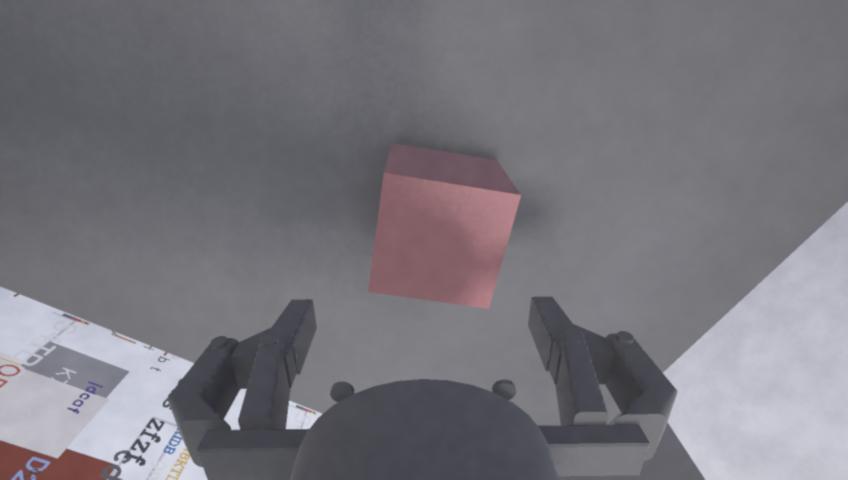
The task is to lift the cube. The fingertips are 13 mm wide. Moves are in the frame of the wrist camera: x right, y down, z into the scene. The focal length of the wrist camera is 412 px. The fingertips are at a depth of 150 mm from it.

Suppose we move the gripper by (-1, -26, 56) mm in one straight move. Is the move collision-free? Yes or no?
Yes
